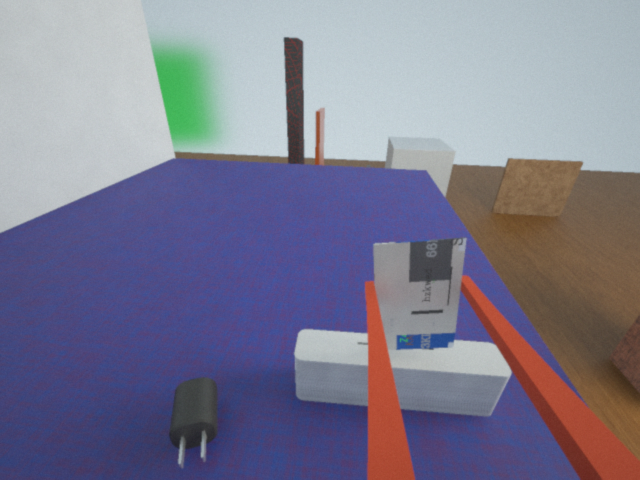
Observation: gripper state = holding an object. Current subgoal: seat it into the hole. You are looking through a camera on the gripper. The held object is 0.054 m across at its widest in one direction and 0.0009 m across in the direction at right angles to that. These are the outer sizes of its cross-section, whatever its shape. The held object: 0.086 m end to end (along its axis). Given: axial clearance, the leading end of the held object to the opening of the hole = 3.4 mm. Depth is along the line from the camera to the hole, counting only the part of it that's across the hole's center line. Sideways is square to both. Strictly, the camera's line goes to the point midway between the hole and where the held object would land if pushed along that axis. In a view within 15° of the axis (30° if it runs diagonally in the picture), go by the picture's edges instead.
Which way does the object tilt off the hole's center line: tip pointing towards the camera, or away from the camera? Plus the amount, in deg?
towards, 1°
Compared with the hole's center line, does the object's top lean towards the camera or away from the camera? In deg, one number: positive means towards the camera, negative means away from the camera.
-1
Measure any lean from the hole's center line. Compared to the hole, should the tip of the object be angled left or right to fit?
Left.
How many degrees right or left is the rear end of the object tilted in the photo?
8° left.
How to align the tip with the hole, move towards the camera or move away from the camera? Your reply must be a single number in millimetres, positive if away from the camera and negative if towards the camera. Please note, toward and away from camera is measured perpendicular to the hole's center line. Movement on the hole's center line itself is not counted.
+1
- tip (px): (414, 348)
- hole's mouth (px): (395, 345)
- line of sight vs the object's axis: 45°
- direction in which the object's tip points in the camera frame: [0.10, 0.90, 0.43]
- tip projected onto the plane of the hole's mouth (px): (413, 352)
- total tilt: 8°
